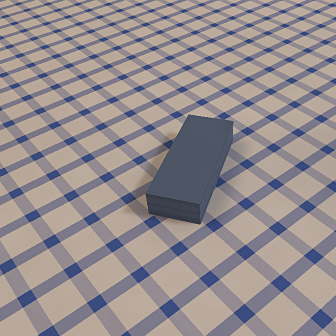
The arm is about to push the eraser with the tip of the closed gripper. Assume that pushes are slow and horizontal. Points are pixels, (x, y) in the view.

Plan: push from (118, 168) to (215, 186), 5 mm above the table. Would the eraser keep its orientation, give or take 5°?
No
